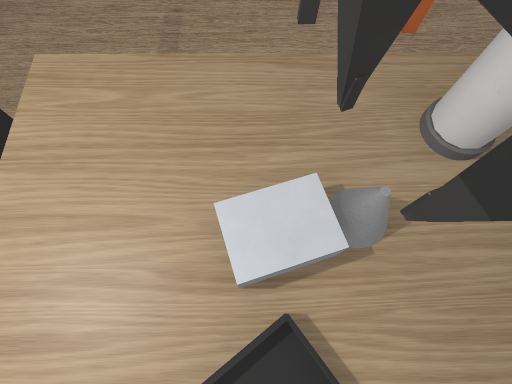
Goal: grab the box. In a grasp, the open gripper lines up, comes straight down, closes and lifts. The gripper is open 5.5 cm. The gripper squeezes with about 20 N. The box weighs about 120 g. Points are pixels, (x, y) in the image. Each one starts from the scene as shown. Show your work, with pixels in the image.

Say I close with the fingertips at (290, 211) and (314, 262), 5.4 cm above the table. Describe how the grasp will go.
Way in: clear.
Between the pads: nothing. They close 0.4 cm short of it.
Answer: The fingers miss it, and close on air.

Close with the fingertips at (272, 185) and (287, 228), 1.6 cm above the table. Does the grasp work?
Way in: a finger hits the box at (288, 222).
Answer: No
